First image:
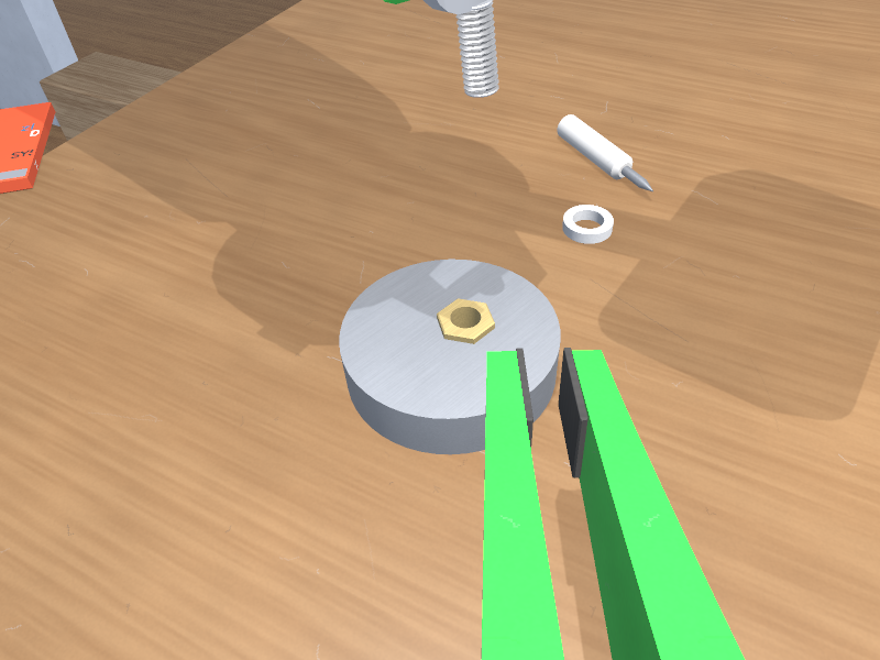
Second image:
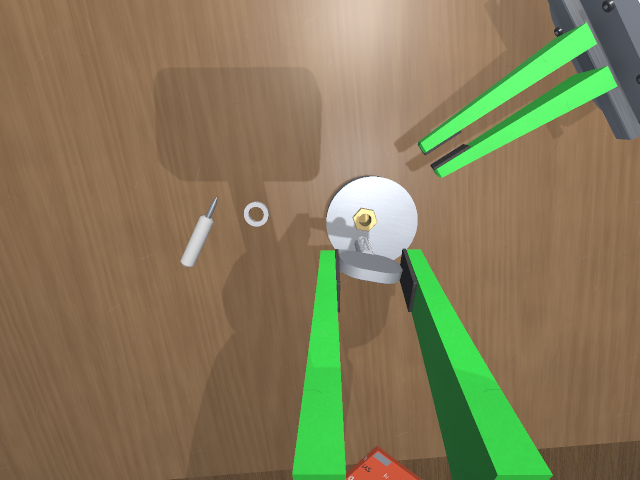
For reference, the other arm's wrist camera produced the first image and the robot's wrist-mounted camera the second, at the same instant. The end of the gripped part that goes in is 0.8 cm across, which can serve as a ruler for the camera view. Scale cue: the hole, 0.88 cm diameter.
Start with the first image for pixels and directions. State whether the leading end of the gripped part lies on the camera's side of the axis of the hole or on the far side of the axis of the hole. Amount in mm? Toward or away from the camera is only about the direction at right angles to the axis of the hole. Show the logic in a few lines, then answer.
The first image: tip at (481, 90), hole at (465, 317)
The second image: tip at (362, 243), hole at (365, 220)
Let g be the gap along the axis, d the offset away from the first image's camera, and s the offset to the right in the first image
s ≈ 4.7 mm
In the first image it looks 50.8 mm out along the axis: 0.71 g + 0.7 d - 0.01 s = 50.8
In the second image it looks -7.4 mm across the axis (right is positive): -1.0 d - 0.01 s = -7.4
Solving: g = 64.4 mm, d = 7.4 mm
=> 7.4 mm to the far side

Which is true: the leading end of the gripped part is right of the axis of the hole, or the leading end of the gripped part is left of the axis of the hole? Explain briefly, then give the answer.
Tip at (481, 90), hole at (465, 317)
Gap along the axis ≈ 64.2 mm
Pushed straight in, it lands at (481, 299)
Its miss has a component of 16.3 px right
Scale that way ≈ 3.48 px/mm
Offset = 16.3 / 3.48 = 4.7 mm
=> right

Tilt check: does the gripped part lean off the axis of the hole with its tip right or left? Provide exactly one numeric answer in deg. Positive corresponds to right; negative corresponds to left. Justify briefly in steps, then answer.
Tip at (481, 90)
10 mm back along its center line: (477, 45)
If it were straight, that would be at (481, 45)
The difference has a component of 4.0 px left
At about 4.68 px/mm, that's 4.0 / 4.68 = 0.9 mm
Its back end leans asin(0.9 / 10) = 5° that way, so its tip points right
=> 5

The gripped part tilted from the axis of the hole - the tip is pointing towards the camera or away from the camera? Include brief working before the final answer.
If it were straight, the gripped part would be seen about 63° from end-on
It's seen about 66° from end-on
Its back end leans 66 - 63 = 3° away from the camera, so its tip points towards the camera
=> towards
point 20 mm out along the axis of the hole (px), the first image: (464, 263)
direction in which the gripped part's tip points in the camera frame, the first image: [0.13, 0.73, 0.67]
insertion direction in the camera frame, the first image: [0.04, 0.70, 0.71]
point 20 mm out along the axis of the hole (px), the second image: (368, 225)
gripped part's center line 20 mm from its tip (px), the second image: (367, 259)
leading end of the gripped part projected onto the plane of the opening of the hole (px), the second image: (352, 220)

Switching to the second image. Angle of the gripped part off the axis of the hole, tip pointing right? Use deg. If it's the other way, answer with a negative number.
-1

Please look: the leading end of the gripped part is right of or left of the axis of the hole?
left

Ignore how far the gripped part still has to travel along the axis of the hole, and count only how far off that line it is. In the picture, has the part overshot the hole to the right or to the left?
It has overshot to the left.

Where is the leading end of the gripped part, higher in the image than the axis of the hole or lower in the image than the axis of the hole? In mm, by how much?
0.2 mm lower
